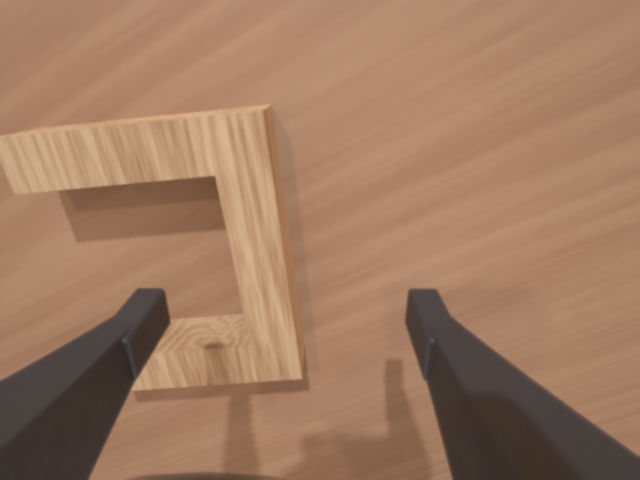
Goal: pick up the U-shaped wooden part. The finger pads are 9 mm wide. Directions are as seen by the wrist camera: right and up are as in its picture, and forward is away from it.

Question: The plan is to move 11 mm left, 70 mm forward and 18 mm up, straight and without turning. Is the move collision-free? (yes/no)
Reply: no

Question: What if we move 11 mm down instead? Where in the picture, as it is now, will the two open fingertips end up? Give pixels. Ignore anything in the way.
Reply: (168, 345) and (406, 345)

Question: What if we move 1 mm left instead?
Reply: (165, 306) and (403, 306)
